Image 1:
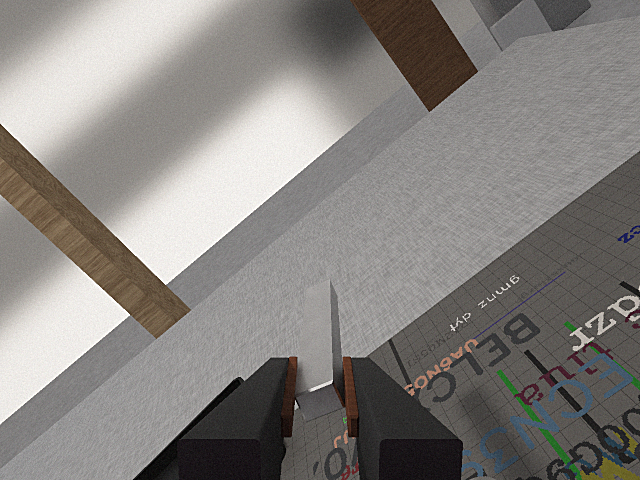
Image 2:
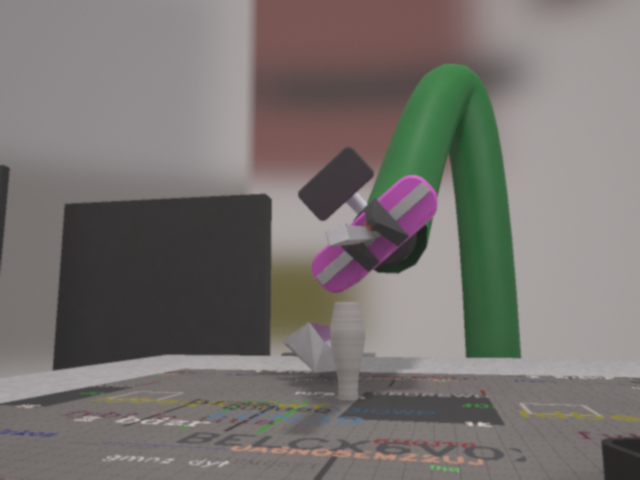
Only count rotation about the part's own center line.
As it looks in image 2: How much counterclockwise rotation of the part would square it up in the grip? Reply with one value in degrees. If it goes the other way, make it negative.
+23.3
